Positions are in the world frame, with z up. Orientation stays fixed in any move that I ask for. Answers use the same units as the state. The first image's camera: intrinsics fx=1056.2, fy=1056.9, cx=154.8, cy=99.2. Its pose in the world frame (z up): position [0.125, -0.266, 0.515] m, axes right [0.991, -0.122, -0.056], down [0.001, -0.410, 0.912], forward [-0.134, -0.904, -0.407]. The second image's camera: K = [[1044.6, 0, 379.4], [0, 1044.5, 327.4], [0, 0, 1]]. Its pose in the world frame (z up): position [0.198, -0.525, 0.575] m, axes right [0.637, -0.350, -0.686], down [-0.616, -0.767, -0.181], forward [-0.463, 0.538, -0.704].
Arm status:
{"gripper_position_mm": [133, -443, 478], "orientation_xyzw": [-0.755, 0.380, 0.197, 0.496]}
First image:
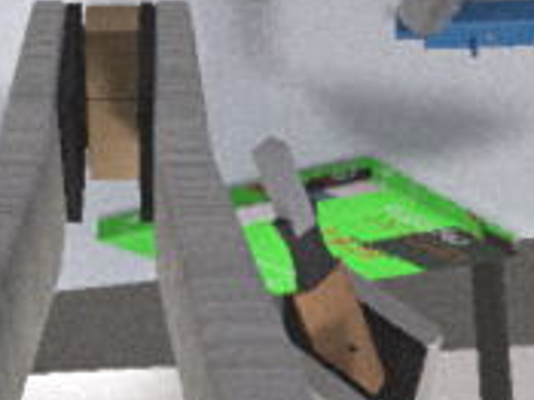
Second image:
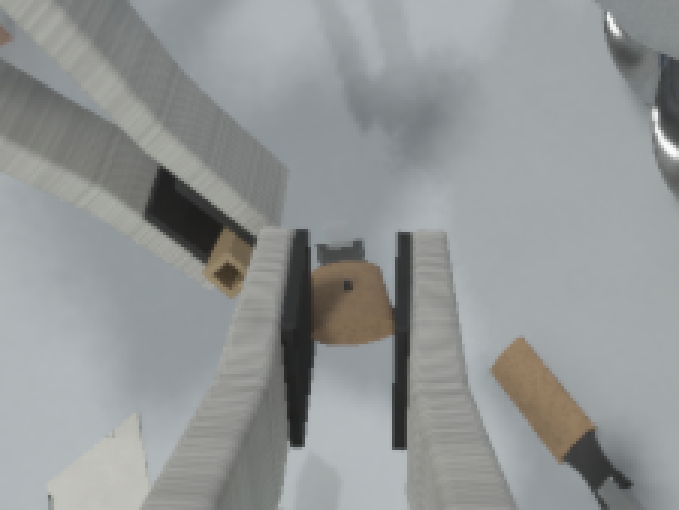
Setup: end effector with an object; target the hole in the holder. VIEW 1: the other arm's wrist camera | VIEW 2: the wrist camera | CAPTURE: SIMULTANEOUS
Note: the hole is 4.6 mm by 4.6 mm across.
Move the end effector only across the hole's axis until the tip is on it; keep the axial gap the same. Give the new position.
[111, -437, 484]
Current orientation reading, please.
[-0.755, 0.380, 0.197, 0.496]
